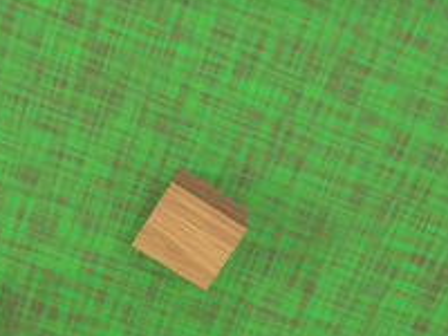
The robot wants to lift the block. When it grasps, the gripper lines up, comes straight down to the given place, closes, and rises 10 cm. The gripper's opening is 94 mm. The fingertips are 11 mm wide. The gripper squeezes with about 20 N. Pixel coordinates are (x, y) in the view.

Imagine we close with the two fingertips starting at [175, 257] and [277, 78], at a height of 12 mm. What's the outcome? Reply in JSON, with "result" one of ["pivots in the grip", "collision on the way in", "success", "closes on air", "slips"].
{"result": "success"}
